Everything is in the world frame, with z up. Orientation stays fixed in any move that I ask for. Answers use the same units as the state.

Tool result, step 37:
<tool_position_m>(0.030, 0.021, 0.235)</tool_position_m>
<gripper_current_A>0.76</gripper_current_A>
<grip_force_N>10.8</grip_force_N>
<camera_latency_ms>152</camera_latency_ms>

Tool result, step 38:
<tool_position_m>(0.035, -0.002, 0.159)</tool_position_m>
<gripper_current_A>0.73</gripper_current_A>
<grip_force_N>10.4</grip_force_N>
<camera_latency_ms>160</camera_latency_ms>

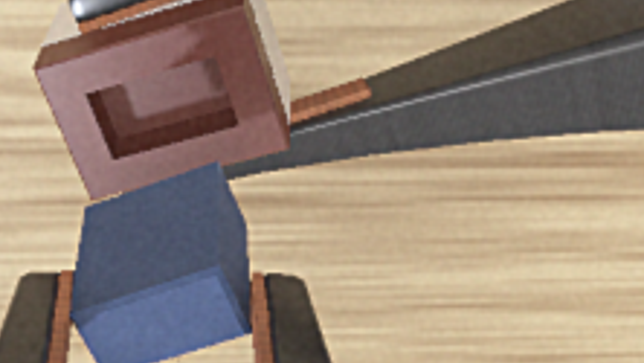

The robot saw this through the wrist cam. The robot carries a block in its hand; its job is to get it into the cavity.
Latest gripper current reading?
0.73 A
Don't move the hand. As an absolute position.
(0.035, -0.002, 0.159)
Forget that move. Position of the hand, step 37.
(0.030, 0.021, 0.235)
